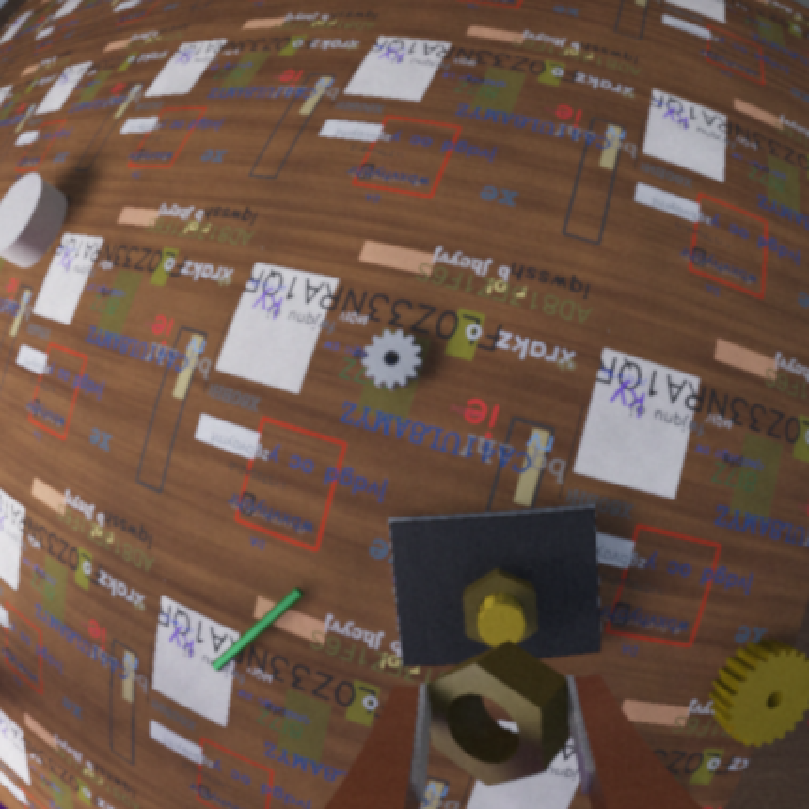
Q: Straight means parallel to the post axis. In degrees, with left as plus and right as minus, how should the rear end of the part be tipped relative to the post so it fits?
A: -31°
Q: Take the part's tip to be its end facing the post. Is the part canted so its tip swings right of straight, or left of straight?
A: Right
